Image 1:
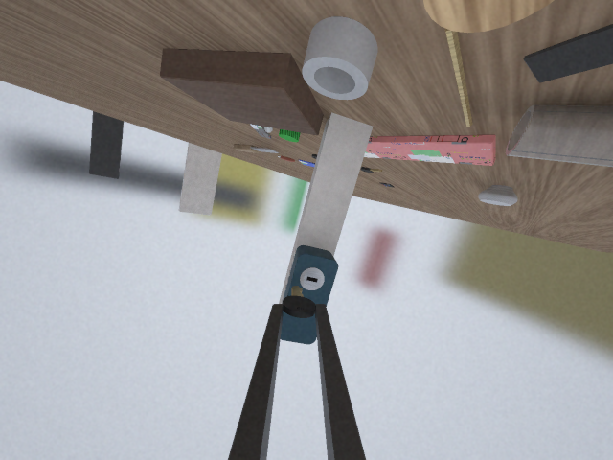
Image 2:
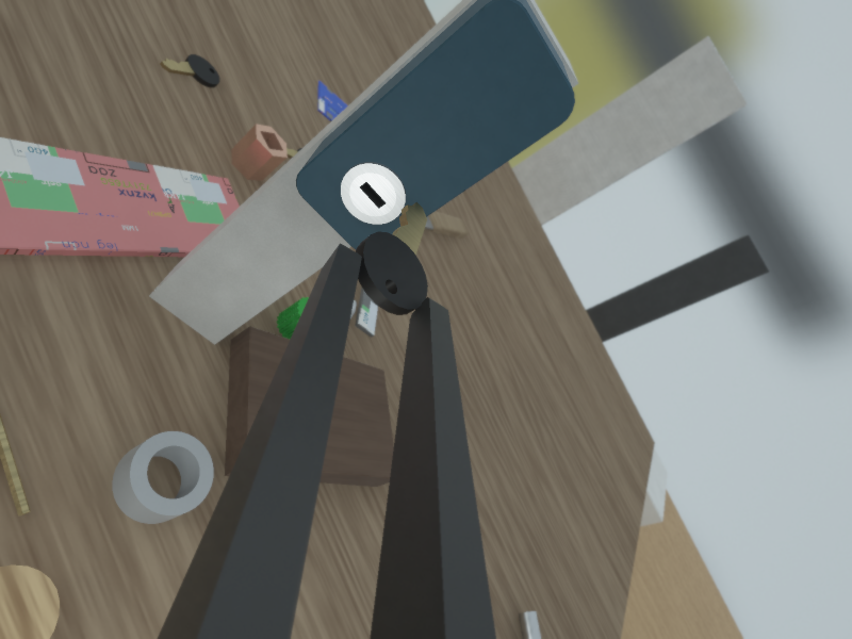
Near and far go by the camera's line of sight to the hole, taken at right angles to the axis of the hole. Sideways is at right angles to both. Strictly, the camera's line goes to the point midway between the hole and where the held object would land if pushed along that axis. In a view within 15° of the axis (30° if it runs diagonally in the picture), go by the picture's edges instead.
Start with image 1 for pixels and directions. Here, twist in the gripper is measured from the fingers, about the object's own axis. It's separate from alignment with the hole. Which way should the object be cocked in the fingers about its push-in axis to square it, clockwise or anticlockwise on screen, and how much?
anticlockwise, 10°
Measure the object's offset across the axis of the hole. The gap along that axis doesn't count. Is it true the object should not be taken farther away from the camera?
Yes
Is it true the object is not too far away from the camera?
No
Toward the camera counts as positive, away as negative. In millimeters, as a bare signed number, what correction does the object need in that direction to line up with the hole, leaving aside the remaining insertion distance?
4.1
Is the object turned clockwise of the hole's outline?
No.
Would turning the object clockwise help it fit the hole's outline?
Yes.
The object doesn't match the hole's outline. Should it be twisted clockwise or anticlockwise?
clockwise
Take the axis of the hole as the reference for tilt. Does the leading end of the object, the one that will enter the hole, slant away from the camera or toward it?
away
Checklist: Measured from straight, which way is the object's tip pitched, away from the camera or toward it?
The tip is pitched 6° away from the camera.
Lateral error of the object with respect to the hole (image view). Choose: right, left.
Left
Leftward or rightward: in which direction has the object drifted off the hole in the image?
Leftward
